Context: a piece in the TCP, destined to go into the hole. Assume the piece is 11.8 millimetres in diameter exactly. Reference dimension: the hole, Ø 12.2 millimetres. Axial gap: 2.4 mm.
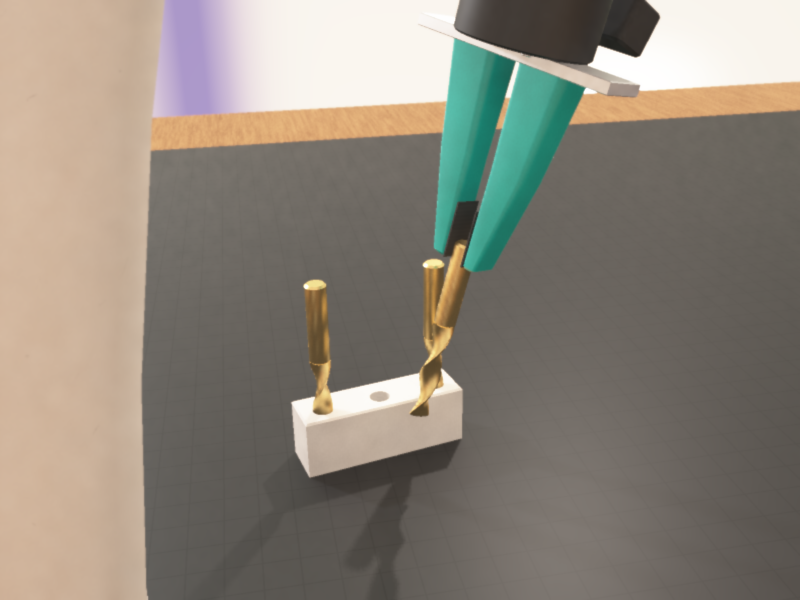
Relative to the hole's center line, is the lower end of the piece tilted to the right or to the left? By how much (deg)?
left, 14°
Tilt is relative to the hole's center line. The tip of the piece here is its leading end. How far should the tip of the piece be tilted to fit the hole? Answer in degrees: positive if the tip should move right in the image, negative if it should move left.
+14°
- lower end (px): (419, 414)
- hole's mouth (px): (379, 396)
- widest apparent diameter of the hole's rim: 21 px
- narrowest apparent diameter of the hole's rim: 11 px
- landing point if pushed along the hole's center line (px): (419, 417)
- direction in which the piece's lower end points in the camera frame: [-0.22, 0.88, 0.41]
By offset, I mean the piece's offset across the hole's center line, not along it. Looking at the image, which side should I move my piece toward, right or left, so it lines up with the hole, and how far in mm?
Left, 22.2 mm
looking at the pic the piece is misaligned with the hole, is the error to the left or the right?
to the right
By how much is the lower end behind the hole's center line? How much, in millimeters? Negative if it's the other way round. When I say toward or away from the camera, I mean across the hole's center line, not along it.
-23.8
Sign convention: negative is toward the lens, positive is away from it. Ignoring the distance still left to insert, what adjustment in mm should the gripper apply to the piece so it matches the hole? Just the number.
23.8
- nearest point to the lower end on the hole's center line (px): (379, 392)
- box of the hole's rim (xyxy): [369, 391, 390, 401]
